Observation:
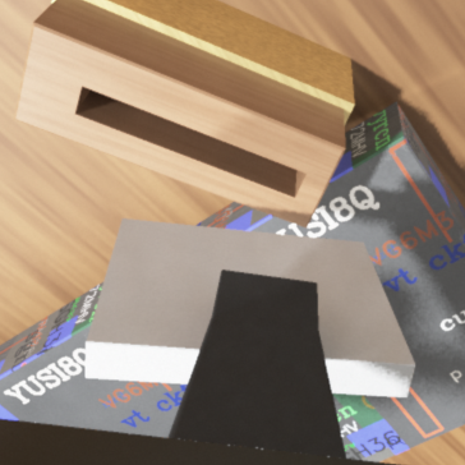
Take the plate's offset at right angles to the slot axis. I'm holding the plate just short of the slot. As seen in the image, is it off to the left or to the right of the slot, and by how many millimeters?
To the right, 15.8 mm
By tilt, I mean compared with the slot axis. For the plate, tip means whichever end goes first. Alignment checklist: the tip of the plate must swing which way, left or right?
right
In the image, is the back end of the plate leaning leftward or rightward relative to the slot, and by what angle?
Rightward, 4°
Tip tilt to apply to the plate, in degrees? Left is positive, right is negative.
-4°
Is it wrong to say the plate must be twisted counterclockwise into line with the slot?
Yes
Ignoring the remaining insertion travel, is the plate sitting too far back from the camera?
Yes.
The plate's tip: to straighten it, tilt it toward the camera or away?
Toward, by 10°.
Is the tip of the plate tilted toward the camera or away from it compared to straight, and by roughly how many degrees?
Away from the camera, 10°
